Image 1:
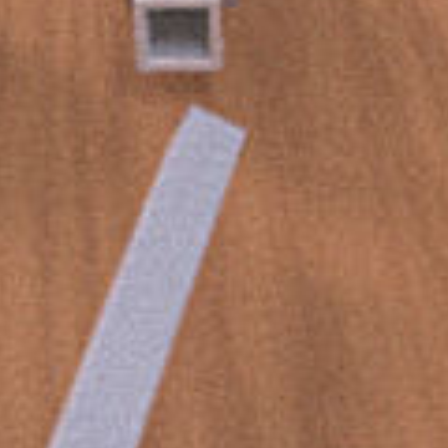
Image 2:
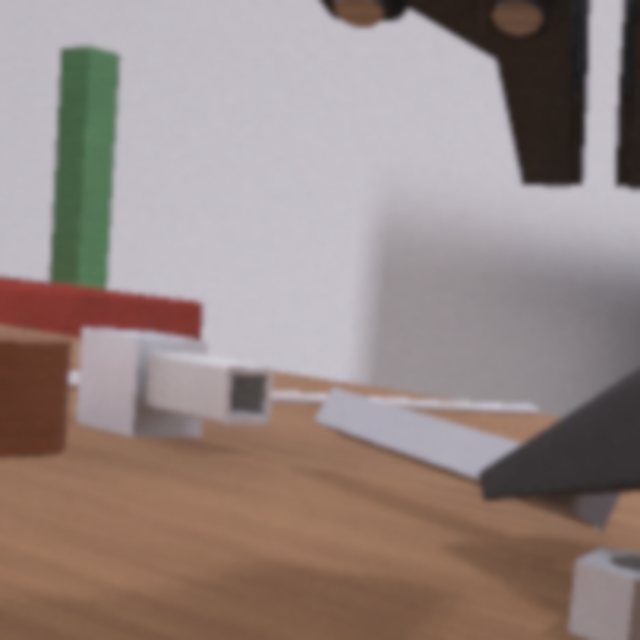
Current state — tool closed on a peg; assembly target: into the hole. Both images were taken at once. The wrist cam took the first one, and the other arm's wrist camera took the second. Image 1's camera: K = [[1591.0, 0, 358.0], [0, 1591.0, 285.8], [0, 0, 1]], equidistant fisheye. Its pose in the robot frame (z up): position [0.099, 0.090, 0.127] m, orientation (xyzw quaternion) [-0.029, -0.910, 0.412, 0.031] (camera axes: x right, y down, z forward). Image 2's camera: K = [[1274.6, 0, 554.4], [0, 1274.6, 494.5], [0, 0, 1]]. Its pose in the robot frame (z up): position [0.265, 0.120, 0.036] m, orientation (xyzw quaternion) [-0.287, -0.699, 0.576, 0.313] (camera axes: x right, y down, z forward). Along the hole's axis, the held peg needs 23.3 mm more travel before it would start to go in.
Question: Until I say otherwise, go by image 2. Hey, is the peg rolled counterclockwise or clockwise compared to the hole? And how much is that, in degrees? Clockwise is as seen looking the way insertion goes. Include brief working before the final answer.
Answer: Across its tip, its midline runs from (329, 429) to (347, 396)
Matched to the hole, that would run from (336, 431) to (340, 394)
So it's rolled about 26° clockwise
So: clockwise, 26°

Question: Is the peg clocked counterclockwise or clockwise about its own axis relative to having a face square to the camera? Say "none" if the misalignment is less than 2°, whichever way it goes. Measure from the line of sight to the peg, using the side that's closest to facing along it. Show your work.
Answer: Across its tip, its midline runs from (329, 429) to (347, 396)
Square to the camera, that would run from (332, 430) to (344, 394)
So it's rolled about 12° clockwise
So: clockwise

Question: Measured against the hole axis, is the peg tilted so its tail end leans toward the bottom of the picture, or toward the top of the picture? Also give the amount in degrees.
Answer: down, 3°

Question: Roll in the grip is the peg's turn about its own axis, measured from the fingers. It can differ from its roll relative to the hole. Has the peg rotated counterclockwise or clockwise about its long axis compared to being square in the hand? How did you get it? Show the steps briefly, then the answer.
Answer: Across its tip, its midline runs from (329, 429) to (347, 396)
Square in the fingers, that would run from (336, 431) to (340, 394)
So it's rolled about 25° clockwise
So: clockwise

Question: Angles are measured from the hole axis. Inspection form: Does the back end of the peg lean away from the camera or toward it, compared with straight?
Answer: The back end leans 13° toward the camera.

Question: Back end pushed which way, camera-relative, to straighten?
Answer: Away from the camera.

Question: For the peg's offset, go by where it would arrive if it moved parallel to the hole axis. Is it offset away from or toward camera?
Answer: Away

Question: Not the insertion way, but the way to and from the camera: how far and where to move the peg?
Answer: 4.0 mm closer to the camera
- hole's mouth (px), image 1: (178, 35)
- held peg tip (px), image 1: (207, 138)
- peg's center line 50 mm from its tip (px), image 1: (96, 433)
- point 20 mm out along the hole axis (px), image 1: (175, 120)
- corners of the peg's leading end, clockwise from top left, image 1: (192, 104), (245, 131), (221, 170), (169, 144)
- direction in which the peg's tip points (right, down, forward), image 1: [0.16, -0.67, 0.73]
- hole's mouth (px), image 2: (248, 395)
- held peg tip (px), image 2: (338, 412)
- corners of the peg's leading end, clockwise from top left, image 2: (332, 387), (361, 405), (343, 437), (314, 420)
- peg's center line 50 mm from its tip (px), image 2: (477, 458)
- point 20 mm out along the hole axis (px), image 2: (311, 408)
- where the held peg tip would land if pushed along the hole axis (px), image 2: (264, 397)
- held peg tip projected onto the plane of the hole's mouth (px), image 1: (207, 37)
